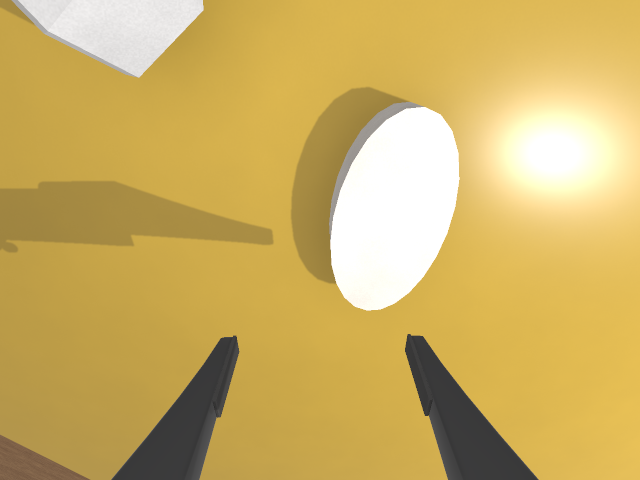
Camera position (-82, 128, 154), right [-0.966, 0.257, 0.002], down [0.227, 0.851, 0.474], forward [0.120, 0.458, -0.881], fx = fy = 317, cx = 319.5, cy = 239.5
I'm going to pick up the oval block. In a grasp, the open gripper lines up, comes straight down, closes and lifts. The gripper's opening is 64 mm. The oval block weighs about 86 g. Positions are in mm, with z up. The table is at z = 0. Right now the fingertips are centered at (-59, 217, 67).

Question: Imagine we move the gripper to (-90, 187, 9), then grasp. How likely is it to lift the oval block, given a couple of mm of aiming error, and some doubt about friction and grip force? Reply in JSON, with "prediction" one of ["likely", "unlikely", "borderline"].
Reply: {"prediction": "unlikely"}

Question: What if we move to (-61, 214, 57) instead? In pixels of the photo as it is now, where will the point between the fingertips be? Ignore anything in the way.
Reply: (324, 319)

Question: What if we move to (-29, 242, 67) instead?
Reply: (268, 397)

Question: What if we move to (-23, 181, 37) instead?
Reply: (217, 245)

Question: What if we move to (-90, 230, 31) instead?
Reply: (388, 294)

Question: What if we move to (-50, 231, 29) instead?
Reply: (310, 308)

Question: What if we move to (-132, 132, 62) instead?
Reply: (519, 25)

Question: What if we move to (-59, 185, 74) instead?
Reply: (296, 288)
